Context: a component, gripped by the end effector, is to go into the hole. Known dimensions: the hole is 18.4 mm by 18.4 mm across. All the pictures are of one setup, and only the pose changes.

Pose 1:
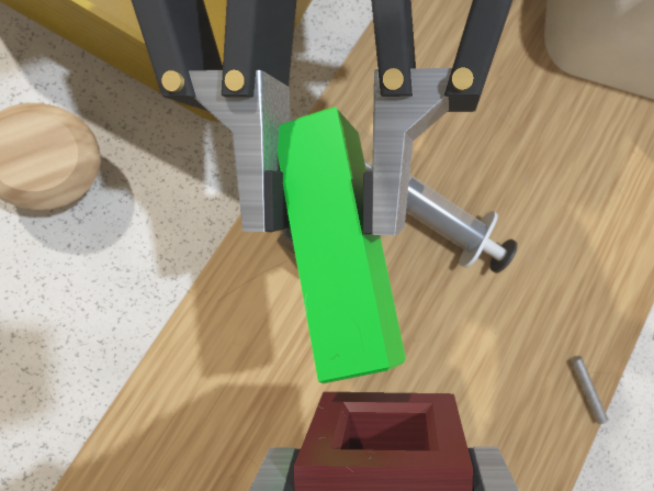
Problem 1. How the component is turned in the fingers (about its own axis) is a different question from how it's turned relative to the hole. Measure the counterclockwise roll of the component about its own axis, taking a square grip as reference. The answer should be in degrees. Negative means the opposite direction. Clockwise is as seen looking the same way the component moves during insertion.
-8.0

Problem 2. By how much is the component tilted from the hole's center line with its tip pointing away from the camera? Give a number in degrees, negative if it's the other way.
-18.0

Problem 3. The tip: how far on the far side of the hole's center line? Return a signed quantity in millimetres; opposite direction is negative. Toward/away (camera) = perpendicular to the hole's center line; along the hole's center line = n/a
13.3
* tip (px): (365, 373)

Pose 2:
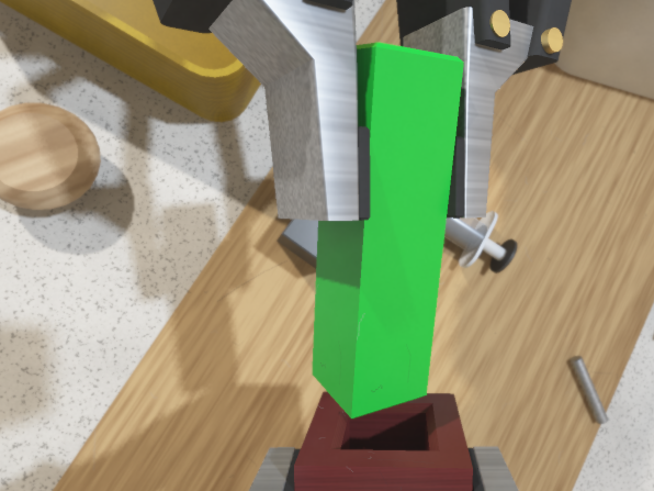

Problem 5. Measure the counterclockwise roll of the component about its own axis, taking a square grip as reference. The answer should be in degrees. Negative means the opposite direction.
-0.1

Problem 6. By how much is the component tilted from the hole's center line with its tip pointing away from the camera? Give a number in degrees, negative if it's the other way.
8.2

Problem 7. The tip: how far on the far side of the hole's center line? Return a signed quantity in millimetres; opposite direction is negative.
-4.4
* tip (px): (367, 387)

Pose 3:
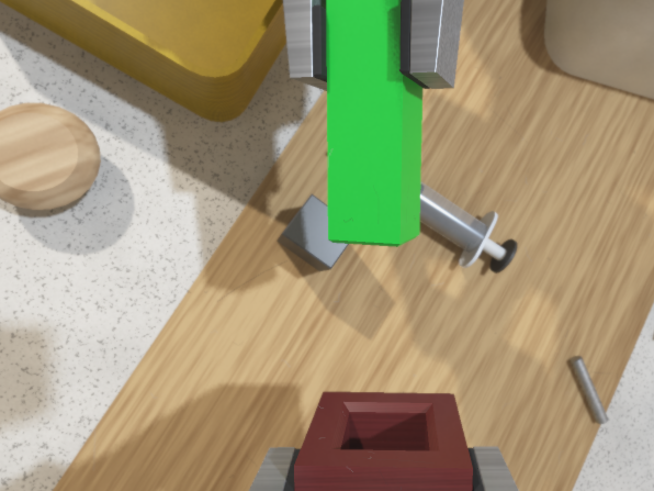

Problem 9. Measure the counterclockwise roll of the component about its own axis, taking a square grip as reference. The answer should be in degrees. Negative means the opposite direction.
0.0

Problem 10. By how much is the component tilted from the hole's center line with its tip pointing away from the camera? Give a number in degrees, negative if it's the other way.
2.2

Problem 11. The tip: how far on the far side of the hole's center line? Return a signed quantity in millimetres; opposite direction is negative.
16.8
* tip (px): (375, 240)

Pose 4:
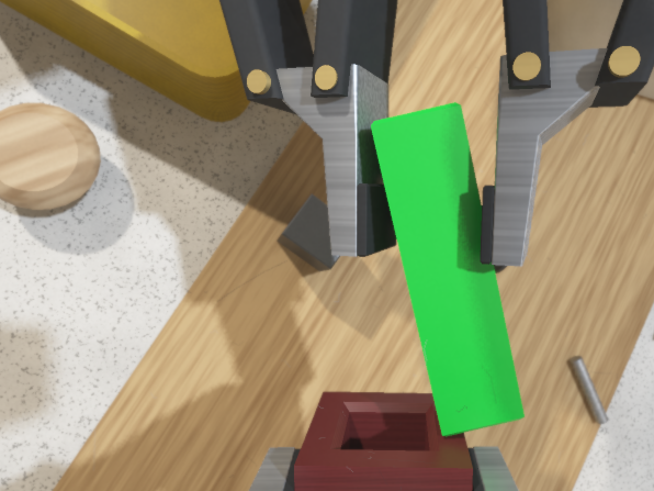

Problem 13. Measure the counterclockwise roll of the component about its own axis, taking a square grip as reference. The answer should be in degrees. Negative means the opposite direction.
19.2

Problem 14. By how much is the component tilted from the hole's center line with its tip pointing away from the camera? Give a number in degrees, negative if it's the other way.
1.9

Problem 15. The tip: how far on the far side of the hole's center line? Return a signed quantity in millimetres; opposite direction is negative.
3.5
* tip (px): (476, 410)
